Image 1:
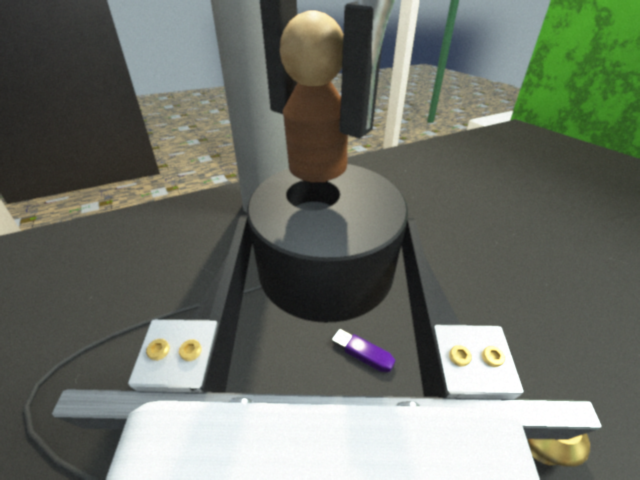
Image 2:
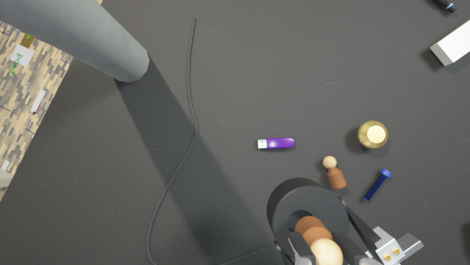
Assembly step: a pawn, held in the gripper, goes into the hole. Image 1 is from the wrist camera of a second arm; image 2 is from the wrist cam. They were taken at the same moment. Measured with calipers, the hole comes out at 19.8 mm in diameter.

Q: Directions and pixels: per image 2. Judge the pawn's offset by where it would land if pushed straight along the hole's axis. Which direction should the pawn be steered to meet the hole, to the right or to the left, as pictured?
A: It should be steered to the left.
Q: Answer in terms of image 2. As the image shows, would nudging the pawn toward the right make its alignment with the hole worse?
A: Yes
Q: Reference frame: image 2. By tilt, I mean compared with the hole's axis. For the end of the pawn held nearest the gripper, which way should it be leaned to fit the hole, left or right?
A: right
